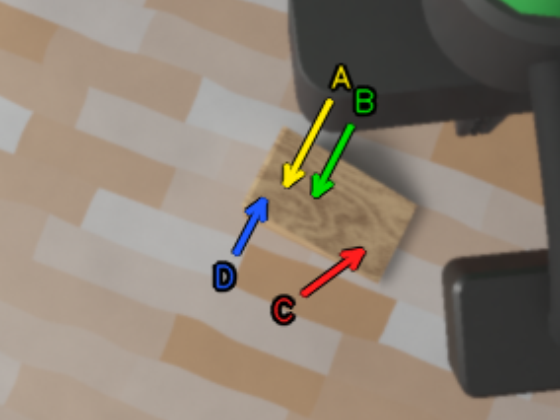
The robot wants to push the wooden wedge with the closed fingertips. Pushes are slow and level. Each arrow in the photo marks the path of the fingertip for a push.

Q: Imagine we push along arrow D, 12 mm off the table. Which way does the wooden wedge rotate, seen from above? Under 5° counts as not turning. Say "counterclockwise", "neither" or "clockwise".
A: clockwise
